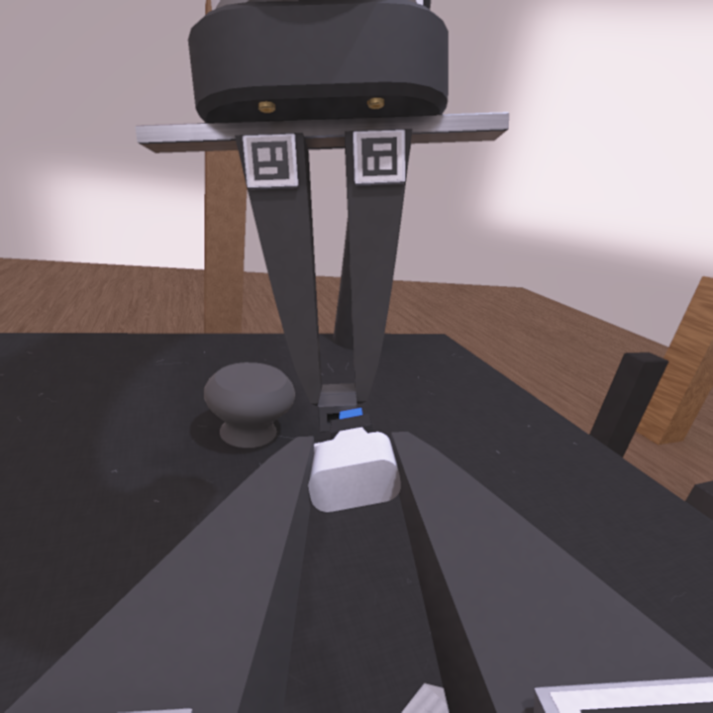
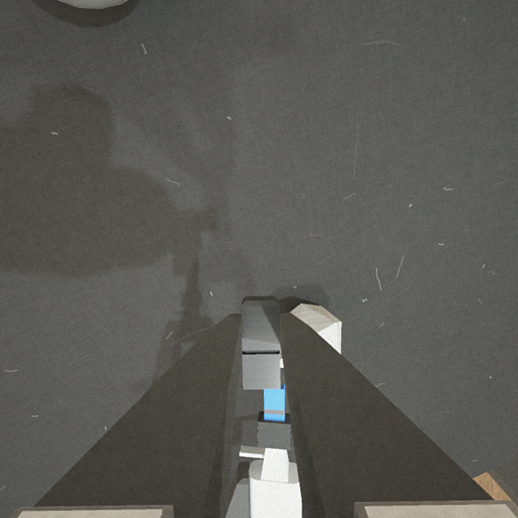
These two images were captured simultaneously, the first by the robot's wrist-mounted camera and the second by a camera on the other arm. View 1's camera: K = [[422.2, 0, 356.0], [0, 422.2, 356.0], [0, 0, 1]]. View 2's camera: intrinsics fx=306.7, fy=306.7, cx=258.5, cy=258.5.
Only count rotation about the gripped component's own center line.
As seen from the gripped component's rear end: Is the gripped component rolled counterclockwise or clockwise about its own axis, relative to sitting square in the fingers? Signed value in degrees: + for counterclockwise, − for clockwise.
8

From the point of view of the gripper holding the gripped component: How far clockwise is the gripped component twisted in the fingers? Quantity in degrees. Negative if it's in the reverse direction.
-8

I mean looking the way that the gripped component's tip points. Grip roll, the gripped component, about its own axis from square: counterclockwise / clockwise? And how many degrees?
Counterclockwise, 8°
